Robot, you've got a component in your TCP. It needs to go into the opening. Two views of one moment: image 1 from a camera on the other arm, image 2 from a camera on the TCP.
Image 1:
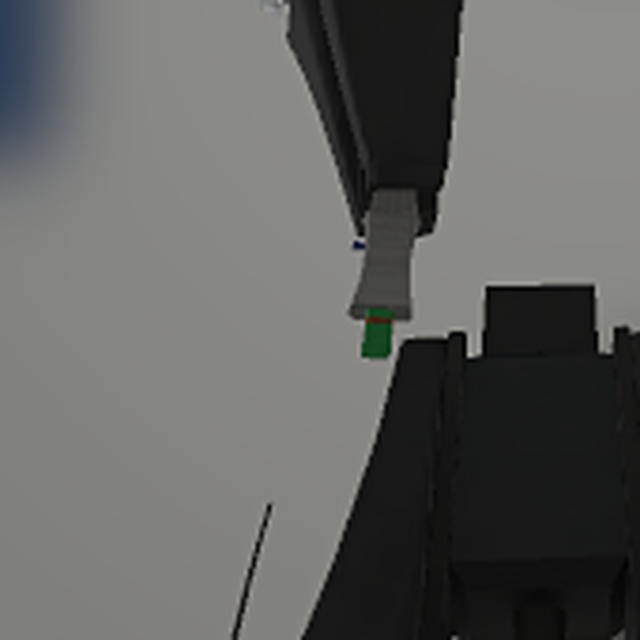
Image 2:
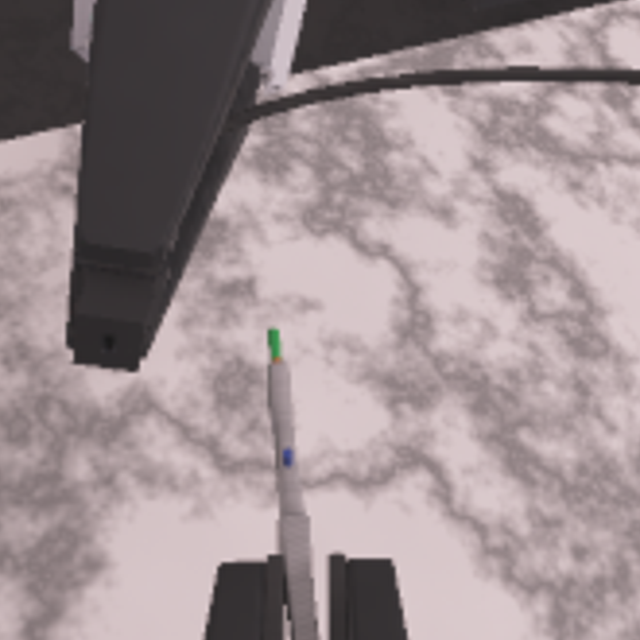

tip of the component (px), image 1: [375, 355]
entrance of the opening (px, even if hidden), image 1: [540, 314]
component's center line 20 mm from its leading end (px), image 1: [388, 249]
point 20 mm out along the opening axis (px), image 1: [540, 181]
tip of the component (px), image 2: [273, 337]
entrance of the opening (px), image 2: [108, 344]
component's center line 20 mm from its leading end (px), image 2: [288, 479]
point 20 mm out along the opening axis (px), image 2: [77, 470]
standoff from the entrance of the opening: 11 mm
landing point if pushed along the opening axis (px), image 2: [279, 271]
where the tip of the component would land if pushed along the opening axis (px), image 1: [362, 435]
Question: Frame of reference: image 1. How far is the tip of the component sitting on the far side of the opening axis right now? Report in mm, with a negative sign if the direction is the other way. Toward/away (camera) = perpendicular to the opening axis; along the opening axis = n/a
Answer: 23
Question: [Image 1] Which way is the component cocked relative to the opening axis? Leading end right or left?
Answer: right
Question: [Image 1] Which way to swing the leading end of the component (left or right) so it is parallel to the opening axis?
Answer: left
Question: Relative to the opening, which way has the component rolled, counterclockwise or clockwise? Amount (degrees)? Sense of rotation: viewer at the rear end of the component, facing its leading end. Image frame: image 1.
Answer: Hard to tell from this view: probably between 10 degrees clockwise and 24 degrees counterclockwise. I'd look again from closer, or from another side.
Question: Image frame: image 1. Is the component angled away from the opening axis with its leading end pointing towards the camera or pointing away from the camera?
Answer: towards
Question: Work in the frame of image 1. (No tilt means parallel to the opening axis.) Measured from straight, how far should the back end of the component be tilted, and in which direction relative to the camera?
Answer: 9°, toward the camera
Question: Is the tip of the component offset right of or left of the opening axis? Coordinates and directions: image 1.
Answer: left
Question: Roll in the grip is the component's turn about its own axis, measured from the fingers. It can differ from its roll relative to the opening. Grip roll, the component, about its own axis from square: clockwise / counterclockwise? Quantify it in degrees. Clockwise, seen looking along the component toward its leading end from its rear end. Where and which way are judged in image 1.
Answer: Can't tell exactly from this view: probably between 15 degrees clockwise and 19 degrees counterclockwise. A closer look or another angle would help.
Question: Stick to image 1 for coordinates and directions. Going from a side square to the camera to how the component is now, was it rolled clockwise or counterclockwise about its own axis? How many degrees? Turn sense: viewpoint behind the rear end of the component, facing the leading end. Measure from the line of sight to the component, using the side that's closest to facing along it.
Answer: Can't tell exactly from this view: probably between 3 degrees clockwise and 36 degrees counterclockwise. A closer look or another angle would help.
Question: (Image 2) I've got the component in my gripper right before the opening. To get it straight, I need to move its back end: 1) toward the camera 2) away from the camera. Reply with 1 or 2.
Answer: 2
